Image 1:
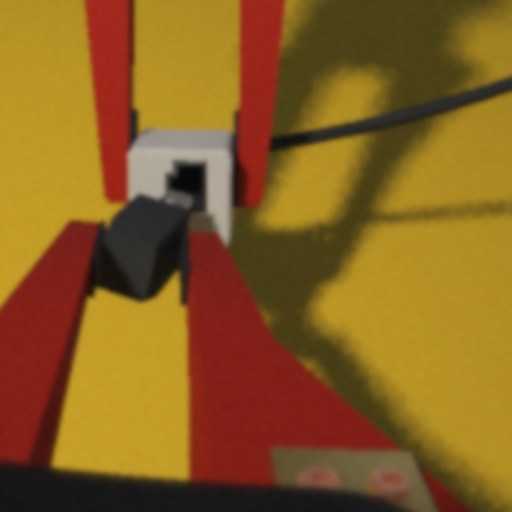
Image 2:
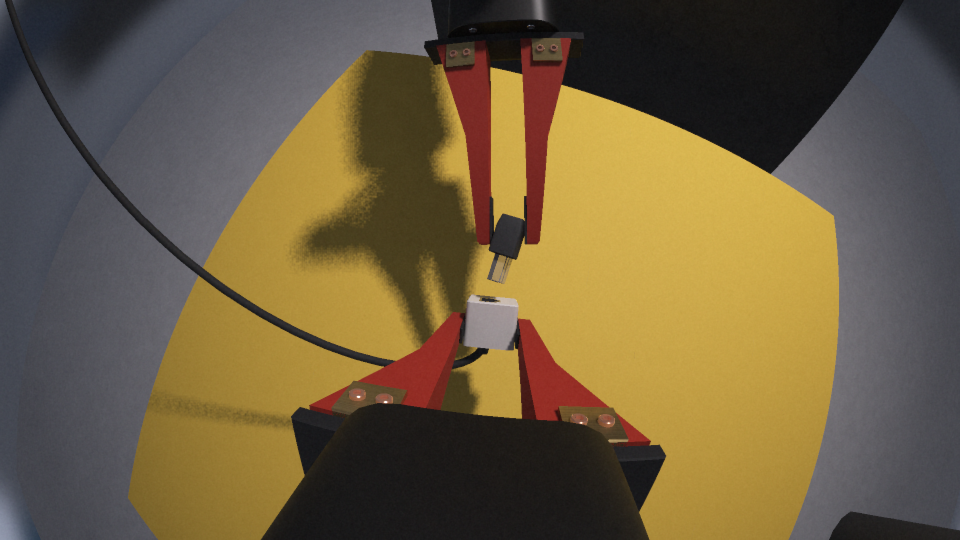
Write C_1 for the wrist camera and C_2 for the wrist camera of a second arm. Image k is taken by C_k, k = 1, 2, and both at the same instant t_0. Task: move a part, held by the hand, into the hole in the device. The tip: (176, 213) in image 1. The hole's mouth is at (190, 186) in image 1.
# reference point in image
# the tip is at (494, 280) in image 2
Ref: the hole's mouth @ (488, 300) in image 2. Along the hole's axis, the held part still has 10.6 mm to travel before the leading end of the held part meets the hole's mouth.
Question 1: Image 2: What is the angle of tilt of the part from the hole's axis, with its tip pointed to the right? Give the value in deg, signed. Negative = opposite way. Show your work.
Tip at (494, 280)
30 mm back along its center line: (510, 230)
If it were straight, that would be at (499, 227)
The difference has a component of 11.3 px to the right
At about 1.78 px/mm, that's 11.3 / 1.78 = 6.3 mm
Its tail end leans asin(6.3 / 30) = 12° that way, so its tip points to the left
Answer: -12

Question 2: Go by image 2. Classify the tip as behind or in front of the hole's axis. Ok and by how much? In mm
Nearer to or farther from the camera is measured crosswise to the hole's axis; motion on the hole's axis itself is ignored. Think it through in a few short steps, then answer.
Image 2: tip at (494, 280), hole at (488, 300)
Image 1: tip at (176, 213), hole at (190, 186)
Let g be the gap along the axis, d the offset away from image 2's camera, and s the offset to the right in image 2
s ≈ 2.6 mm
In image 2 it looks 11.1 mm out along the axis: 0.99 g + 0.14 d = 11.1
In image 1 it looks 7.6 mm out along the axis: 0.29 g + 0.92 d + 0.25 s = 7.6
Solving: g = 10.6 mm, d = 4.2 mm
Answer: behind, 4.2 mm

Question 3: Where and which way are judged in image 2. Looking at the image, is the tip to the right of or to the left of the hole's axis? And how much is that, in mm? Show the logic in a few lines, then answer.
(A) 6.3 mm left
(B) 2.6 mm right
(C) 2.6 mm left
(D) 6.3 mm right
Tip at (494, 280), hole at (488, 300)
Gap along the axis ≈ 10.6 mm
Pushed straight in, it lands at (492, 299)
Its miss has a component of 4.7 px to the right
Scale that way ≈ 1.78 px/mm
Offset = 4.7 / 1.78 = 2.6 mm
Answer: B
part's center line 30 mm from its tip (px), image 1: (136, 255)
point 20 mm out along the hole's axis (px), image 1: (183, 209)
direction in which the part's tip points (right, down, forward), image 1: [0.36, -0.21, 0.91]
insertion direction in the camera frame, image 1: [0.15, -0.20, 0.97]
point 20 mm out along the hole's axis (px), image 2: (491, 264)
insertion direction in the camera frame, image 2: [-0.09, 0.99, 0.06]
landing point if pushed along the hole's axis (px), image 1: (180, 200)
